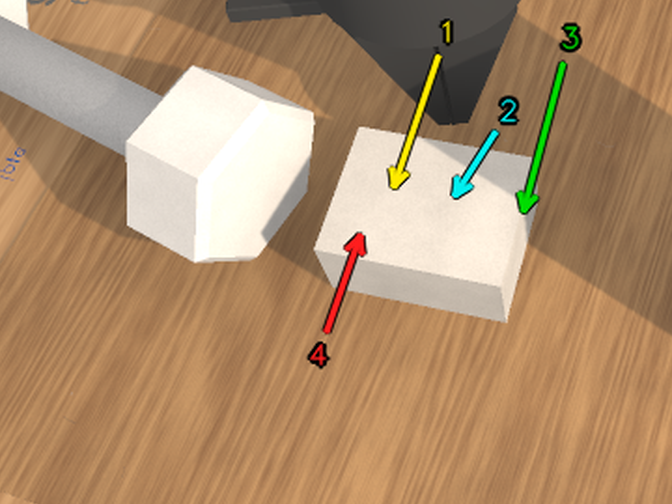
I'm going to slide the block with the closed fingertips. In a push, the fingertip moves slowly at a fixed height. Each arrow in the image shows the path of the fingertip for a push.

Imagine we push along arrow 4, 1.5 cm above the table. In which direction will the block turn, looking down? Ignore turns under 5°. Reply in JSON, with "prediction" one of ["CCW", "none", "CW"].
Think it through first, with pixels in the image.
The push goes from [327, 330] to [359, 236].
In the image, it goes mostly up.
The center of mass is at [432, 223].
The push's line passes left of the center of mass.
Pushing up, left of the center of mass, turns it clockwise.
Answer: {"prediction": "CW"}
